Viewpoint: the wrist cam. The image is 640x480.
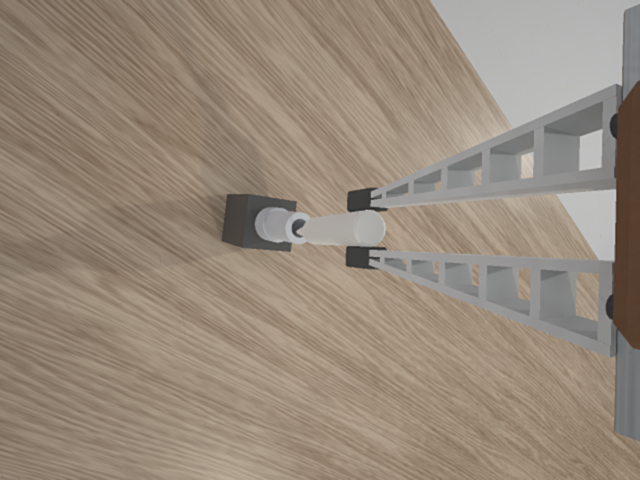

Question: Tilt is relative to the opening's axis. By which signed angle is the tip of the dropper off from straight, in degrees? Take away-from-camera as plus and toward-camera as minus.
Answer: +11°
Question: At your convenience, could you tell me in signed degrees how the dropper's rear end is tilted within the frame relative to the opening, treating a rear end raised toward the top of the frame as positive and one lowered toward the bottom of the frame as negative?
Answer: +4°
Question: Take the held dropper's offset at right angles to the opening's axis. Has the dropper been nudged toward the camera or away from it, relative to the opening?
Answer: Toward it
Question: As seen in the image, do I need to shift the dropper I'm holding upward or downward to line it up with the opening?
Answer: upward
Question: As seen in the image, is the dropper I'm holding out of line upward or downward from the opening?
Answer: downward
